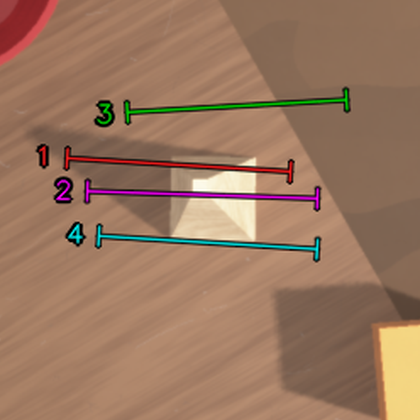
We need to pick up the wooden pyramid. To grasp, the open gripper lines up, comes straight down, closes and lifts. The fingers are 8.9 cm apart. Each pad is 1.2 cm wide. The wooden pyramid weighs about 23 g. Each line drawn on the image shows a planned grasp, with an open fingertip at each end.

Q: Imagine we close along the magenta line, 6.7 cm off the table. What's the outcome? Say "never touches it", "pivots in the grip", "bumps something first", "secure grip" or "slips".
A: secure grip
